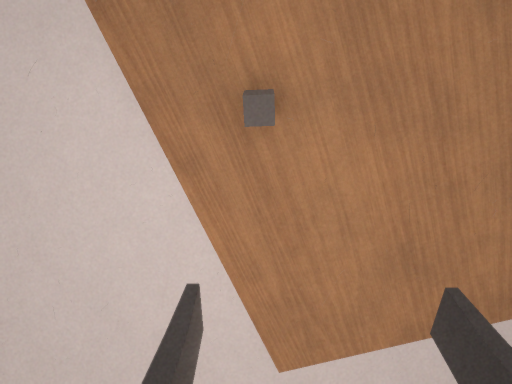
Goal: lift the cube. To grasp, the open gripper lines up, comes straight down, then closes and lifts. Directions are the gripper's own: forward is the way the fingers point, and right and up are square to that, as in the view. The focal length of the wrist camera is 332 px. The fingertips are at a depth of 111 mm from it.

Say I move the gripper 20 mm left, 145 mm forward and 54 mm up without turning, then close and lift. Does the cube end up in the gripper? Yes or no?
Yes
